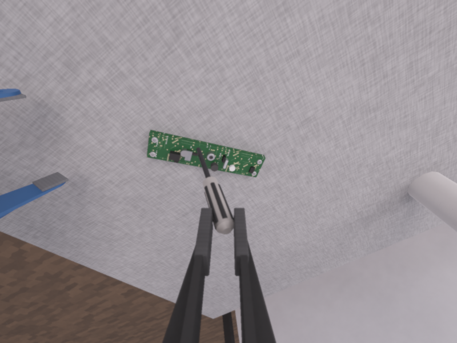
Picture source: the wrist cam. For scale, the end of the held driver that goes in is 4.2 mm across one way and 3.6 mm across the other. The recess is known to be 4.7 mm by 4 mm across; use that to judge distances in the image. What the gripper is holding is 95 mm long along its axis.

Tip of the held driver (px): (198, 148)
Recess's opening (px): (211, 157)
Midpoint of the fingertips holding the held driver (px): (223, 218)
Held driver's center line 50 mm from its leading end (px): (210, 182)
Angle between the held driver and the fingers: 17.4°
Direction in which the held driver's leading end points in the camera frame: [-0.29, -0.59, 0.75]
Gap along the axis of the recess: 4 mm
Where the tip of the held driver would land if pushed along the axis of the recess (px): (198, 147)
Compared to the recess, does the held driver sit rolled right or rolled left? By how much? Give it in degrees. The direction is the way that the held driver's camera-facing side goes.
Hard to tell from this view: somewhere between 47.0° left and 18.0° right. A closer look or another angle would help.
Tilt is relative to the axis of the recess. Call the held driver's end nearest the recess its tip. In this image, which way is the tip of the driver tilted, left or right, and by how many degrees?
Left, 9.3 degrees
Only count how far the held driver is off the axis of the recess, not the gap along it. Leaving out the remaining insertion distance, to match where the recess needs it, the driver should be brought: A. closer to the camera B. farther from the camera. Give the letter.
B
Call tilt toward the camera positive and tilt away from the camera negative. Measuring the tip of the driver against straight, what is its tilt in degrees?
+2.2°
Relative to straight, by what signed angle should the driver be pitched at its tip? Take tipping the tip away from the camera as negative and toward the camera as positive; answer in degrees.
-2.2°
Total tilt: 9.6°
